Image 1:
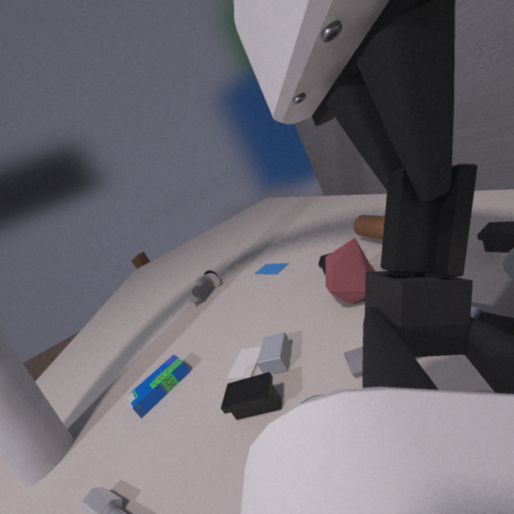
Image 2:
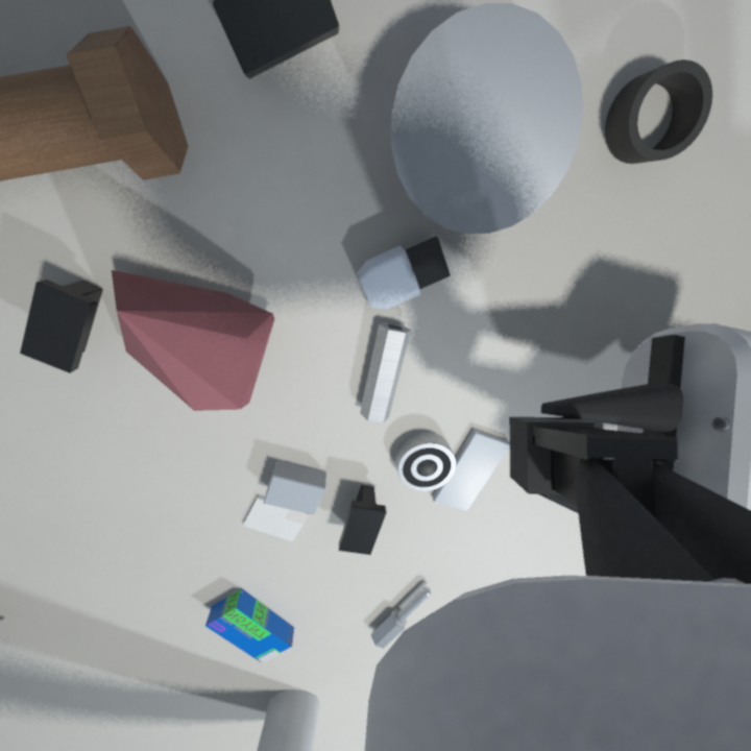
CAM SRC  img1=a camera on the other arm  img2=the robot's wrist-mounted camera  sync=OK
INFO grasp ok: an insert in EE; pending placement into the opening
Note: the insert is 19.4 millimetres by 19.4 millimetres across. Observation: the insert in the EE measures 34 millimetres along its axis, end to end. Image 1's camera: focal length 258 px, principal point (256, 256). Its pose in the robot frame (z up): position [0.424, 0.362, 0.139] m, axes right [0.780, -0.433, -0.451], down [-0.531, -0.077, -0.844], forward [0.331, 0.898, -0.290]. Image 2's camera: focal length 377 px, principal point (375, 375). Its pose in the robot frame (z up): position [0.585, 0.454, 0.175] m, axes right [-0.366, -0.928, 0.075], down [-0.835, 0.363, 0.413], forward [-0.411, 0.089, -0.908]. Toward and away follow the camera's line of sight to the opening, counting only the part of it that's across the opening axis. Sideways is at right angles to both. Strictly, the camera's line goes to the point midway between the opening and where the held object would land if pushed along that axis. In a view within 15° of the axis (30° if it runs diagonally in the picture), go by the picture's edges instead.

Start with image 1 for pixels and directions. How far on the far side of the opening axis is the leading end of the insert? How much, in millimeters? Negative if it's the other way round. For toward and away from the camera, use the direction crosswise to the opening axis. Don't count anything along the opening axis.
+0.1
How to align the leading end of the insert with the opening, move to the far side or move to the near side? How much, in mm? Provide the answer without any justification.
Near side, 0.1 mm
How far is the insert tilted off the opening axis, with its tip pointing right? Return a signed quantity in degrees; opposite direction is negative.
-3.2
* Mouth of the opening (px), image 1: (412, 275)
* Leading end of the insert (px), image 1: (413, 271)
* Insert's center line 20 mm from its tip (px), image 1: (419, 213)
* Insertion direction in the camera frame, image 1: [0.02, 1.00, 0.09]
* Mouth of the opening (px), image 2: (565, 458)
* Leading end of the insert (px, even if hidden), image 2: (567, 459)
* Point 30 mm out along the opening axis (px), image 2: (615, 481)
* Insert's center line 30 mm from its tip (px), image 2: (623, 477)
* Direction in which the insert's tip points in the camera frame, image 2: [0.07, 0.08, 0.99]
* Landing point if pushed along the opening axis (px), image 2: (565, 458)
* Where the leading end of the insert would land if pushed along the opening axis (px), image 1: (413, 275)
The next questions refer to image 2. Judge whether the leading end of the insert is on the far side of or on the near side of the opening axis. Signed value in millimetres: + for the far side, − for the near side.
-0.1
